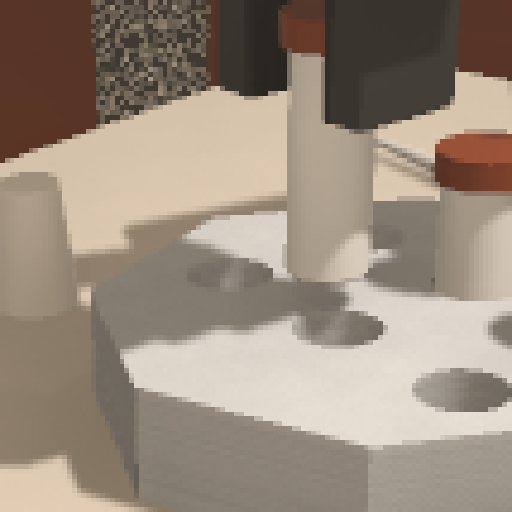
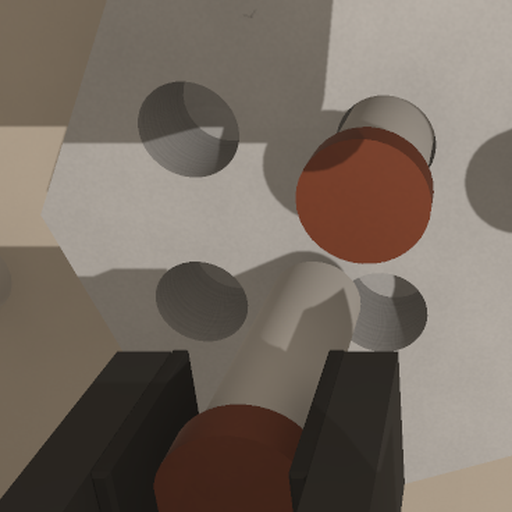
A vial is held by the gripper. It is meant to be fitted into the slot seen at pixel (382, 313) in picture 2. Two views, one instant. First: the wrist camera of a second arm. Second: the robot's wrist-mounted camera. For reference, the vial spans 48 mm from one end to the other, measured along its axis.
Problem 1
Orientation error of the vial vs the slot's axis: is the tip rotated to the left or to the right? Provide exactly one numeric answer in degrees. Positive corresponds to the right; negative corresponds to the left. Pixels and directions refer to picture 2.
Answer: 0
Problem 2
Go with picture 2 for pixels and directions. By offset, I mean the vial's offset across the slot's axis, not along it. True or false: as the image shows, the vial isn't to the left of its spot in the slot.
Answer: False
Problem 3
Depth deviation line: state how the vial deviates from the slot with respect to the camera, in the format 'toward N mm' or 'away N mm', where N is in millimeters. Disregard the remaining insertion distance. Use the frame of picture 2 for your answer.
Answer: toward 3.1 mm
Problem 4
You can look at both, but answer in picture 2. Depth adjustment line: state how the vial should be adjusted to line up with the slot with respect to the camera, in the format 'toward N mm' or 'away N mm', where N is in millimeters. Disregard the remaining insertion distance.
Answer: away 3.1 mm
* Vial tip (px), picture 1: (327, 271)
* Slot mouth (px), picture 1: (337, 327)
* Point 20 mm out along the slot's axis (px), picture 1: (342, 222)
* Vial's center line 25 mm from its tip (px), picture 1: (331, 138)
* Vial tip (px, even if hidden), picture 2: (317, 298)
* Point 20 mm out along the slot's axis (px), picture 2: (367, 376)
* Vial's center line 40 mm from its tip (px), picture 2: (252, 454)
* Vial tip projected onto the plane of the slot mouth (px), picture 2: (324, 281)
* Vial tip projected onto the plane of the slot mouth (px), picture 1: (326, 302)
